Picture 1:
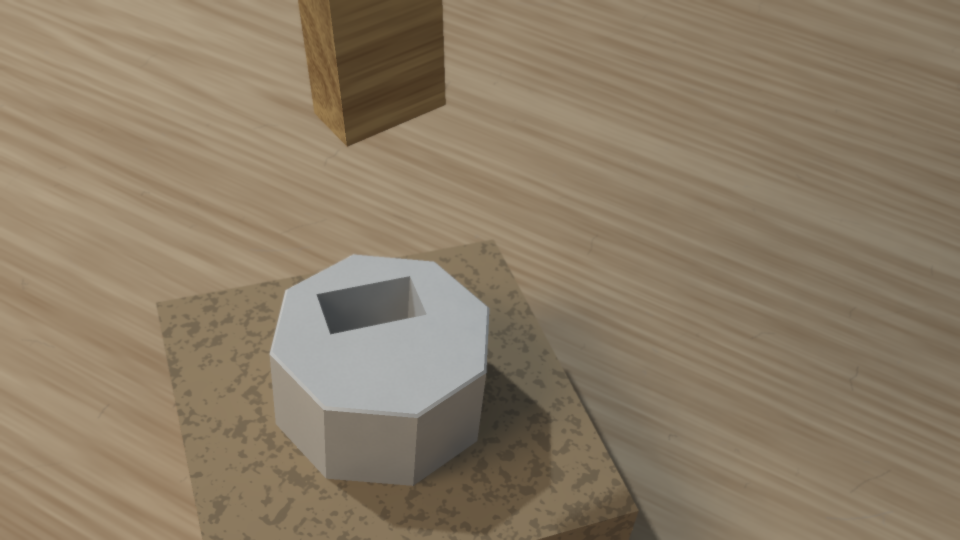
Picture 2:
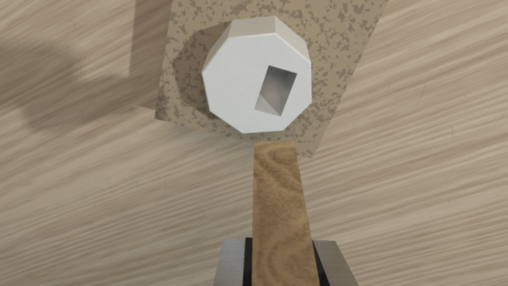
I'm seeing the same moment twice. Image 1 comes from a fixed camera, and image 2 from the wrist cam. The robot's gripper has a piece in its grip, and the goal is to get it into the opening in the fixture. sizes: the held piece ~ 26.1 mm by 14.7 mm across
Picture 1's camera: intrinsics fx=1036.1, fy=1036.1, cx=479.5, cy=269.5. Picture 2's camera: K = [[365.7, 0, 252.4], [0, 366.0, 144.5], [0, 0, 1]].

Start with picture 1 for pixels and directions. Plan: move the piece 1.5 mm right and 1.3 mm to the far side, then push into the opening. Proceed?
No. That move goes the wrong way. Swing the piece's back end 5° right, pivoting on its tip. Twist it 15° clockwise, as seen from its back end. Move the piece 1.5 mm left and 1.3 mm to the far side. Then push it straight in.

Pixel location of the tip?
[380, 110]

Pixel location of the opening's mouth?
[371, 304]

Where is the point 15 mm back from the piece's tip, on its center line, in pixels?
[375, 55]

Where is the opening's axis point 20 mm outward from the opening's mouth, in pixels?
[372, 251]

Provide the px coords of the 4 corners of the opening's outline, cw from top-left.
[316, 294], [409, 276], [426, 314], [330, 334]

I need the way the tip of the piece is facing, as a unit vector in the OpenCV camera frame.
[0.00, 0.69, 0.72]

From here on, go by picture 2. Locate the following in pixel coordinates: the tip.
[272, 170]

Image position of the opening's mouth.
[275, 92]

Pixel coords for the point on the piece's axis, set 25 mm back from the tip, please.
[275, 213]

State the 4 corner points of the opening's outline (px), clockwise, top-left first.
[268, 65], [297, 73], [280, 116], [254, 109]

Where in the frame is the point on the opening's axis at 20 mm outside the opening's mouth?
[275, 110]

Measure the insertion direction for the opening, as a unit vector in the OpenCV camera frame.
[0.03, -0.57, 0.82]

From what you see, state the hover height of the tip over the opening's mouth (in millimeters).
65.3

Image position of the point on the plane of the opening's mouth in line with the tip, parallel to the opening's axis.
[271, 92]

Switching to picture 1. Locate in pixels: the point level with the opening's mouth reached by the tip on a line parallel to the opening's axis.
[376, 307]
